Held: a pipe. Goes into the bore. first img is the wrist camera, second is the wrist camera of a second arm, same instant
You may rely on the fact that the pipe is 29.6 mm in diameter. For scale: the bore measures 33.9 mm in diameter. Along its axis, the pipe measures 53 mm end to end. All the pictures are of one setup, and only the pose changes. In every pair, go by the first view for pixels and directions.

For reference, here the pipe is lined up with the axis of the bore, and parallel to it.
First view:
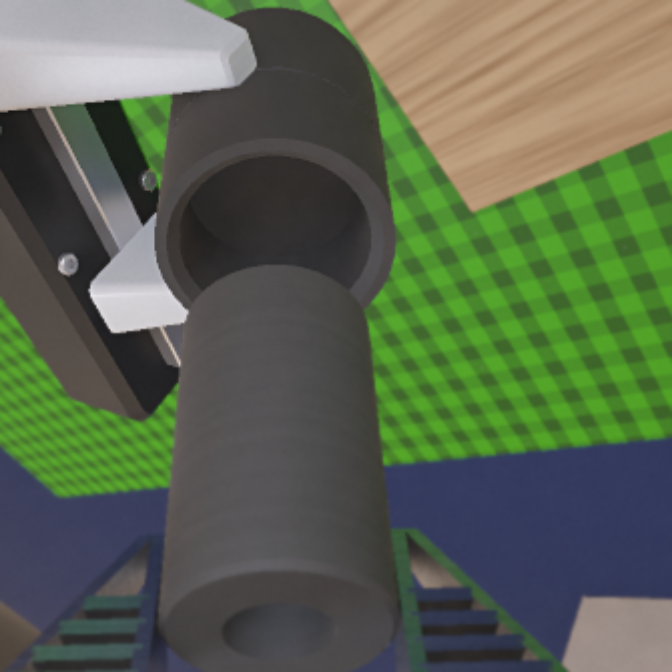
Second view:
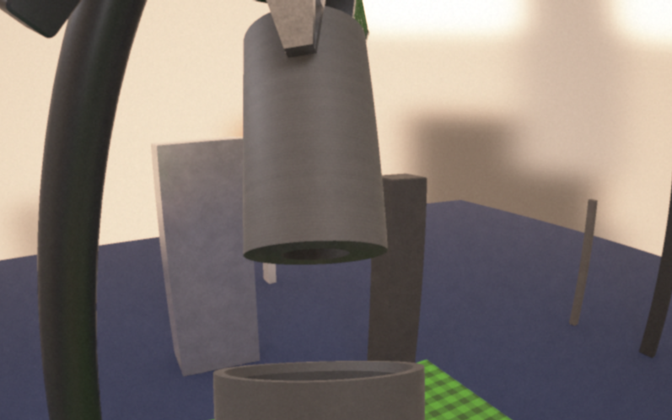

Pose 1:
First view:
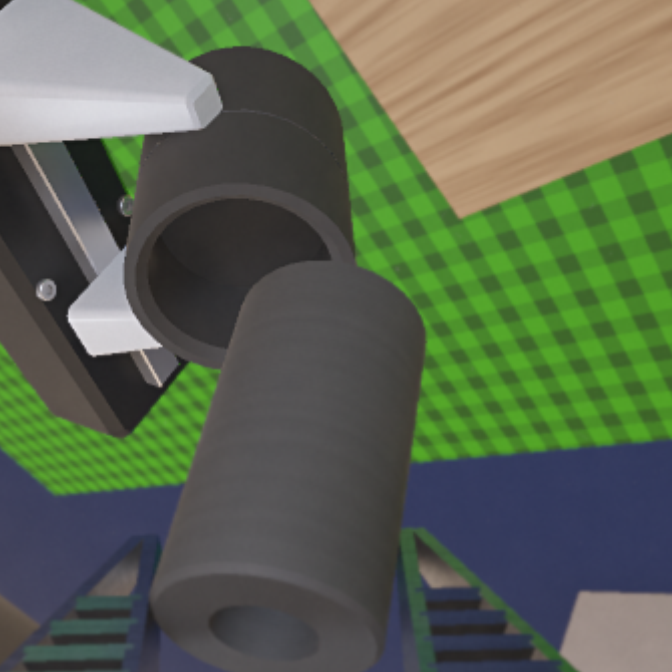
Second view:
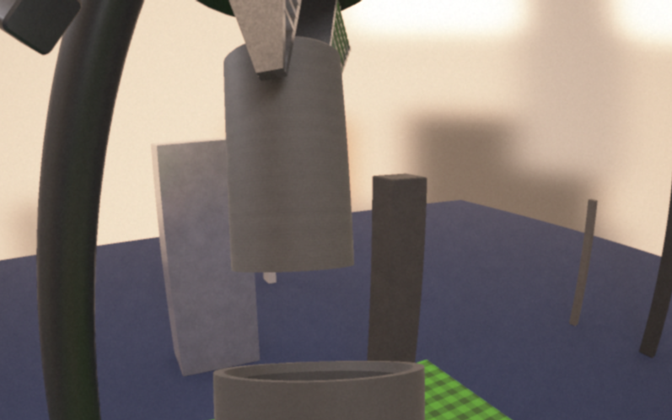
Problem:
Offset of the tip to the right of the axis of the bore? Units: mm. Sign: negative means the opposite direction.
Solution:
15.0
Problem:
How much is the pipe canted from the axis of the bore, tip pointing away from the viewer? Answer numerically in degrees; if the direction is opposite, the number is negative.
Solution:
-2
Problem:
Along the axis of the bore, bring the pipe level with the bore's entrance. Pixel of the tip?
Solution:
(325, 245)

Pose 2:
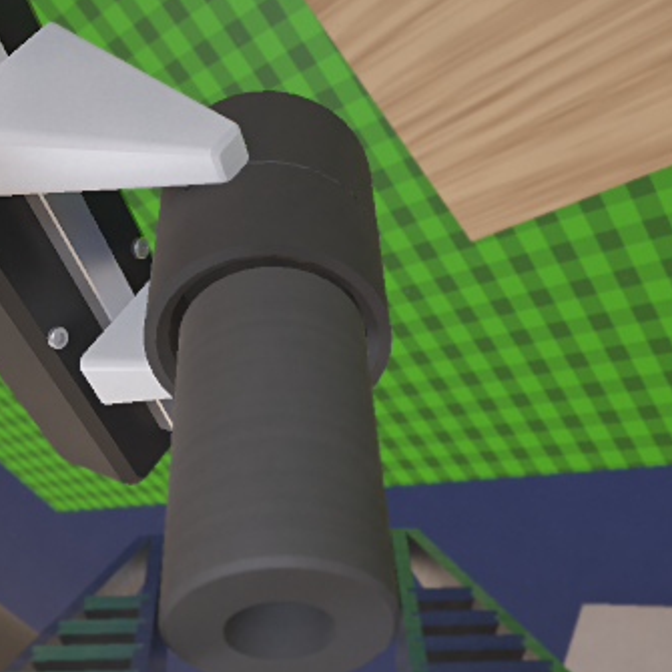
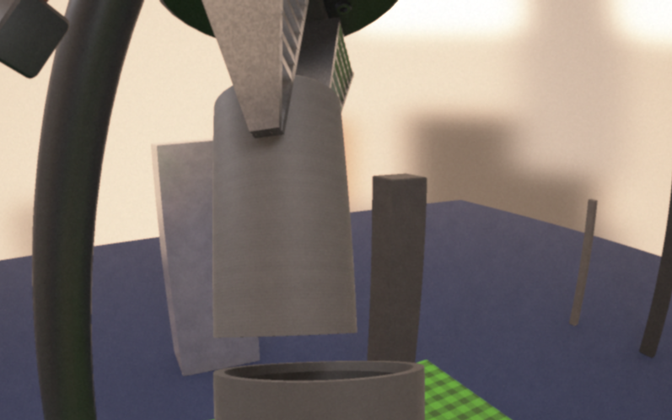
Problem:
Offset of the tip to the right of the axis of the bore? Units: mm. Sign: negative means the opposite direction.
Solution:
0.7
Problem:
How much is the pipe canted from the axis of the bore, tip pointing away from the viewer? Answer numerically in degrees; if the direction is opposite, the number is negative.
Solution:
1
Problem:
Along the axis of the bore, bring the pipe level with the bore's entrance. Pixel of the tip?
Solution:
(272, 315)

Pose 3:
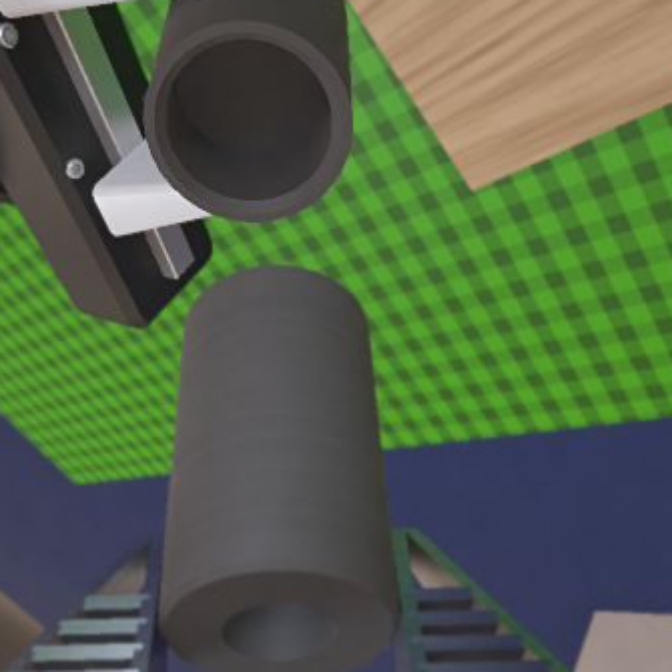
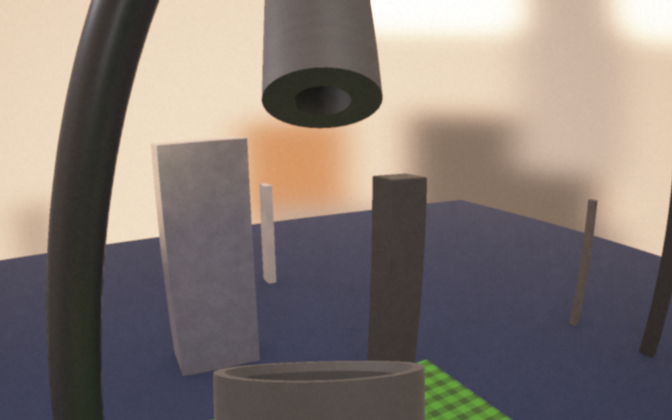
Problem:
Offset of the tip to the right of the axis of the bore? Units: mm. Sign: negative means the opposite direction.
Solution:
7.5
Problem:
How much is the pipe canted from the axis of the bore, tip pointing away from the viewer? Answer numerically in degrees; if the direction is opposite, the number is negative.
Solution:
-1
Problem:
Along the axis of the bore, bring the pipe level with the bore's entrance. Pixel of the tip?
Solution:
(285, 140)

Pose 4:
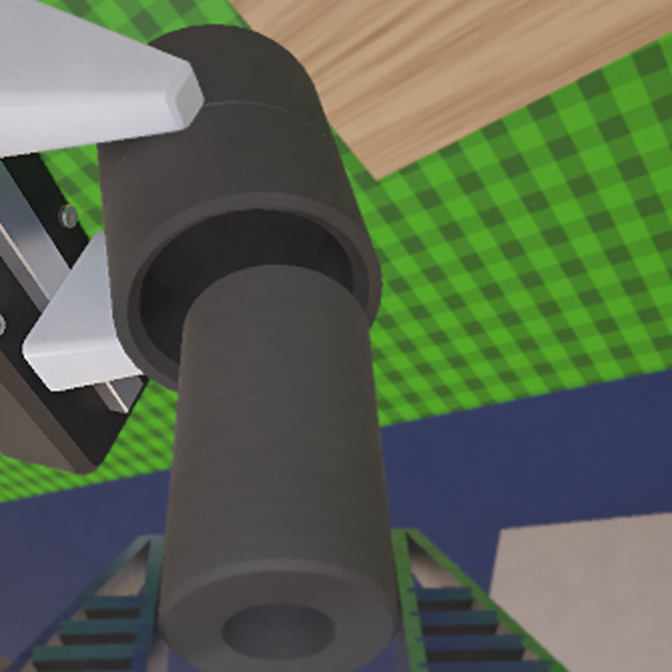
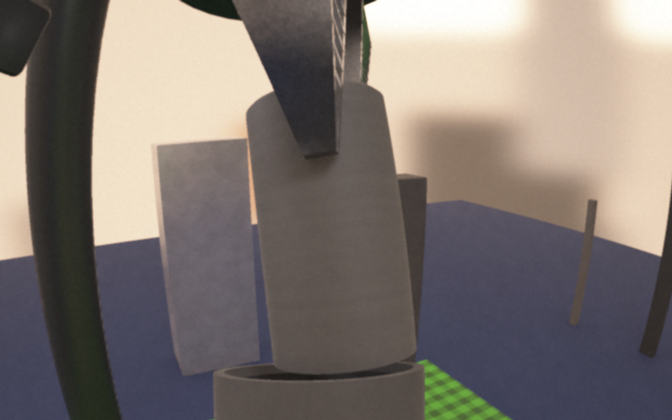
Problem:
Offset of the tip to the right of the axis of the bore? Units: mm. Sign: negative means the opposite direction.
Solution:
2.8
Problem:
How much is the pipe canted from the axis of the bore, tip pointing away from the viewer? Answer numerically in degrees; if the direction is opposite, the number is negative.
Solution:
4
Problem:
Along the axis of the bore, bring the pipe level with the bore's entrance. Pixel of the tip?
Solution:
(273, 330)

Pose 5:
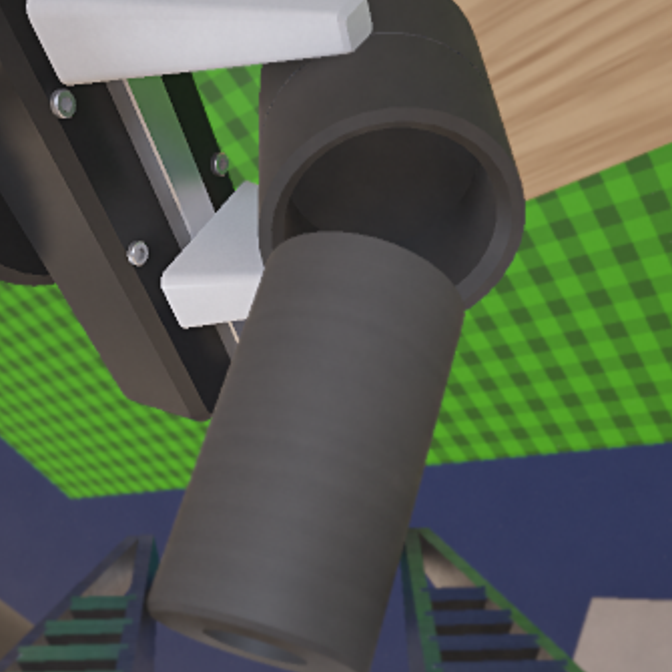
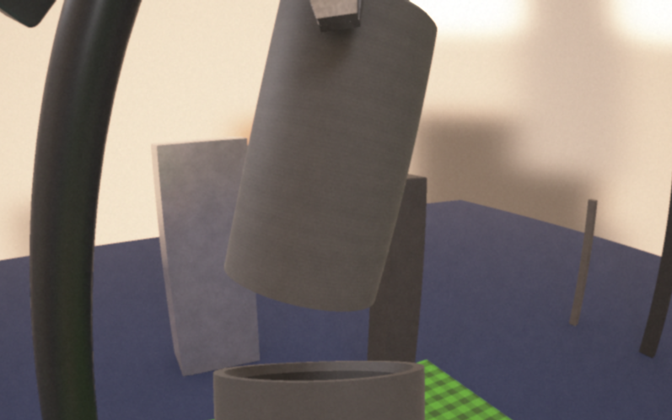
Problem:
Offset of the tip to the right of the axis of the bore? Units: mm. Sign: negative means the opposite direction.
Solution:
-5.2
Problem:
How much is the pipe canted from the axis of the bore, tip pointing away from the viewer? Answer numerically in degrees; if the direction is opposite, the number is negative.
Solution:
-17
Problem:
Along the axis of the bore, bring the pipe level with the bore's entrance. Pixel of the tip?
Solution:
(355, 225)
